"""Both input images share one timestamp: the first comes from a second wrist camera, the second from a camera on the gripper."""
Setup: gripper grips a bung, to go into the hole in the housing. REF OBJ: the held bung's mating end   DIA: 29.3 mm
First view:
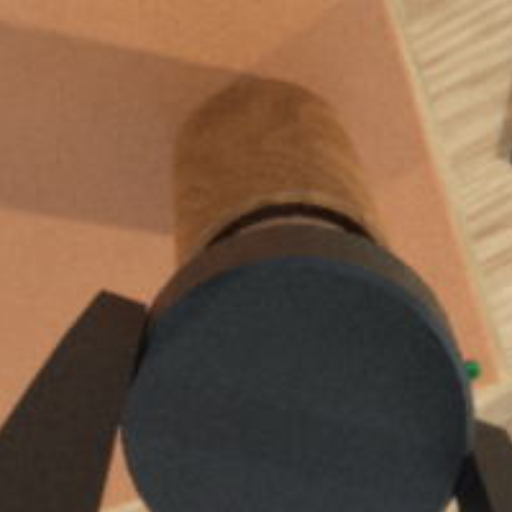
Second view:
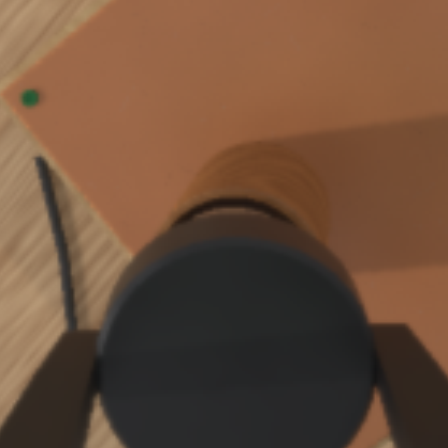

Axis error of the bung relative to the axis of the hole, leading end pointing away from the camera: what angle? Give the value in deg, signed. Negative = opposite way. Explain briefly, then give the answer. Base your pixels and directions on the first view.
If it were straight, the bung would be seen about 29° from end-on
It's seen about 22° from end-on
Its back end leans 29 - 22 = 7° nearer to the camera, so its leading end points further from the camera
So: 7
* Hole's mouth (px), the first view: (290, 297)
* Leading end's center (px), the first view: (293, 310)
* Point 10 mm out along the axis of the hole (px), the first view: (297, 331)
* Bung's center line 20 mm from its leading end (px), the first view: (295, 369)
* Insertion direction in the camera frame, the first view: [-0.09, -0.31, 0.95]
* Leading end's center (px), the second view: (232, 282)
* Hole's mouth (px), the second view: (235, 276)
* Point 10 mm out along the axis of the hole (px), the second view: (229, 292)
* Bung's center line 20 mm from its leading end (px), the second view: (234, 328)
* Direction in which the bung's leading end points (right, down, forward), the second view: [0.00, -0.20, 0.98]
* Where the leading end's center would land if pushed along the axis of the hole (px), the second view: (235, 275)
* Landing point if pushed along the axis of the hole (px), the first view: (290, 297)

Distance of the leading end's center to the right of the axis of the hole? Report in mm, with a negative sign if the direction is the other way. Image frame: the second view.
0.0
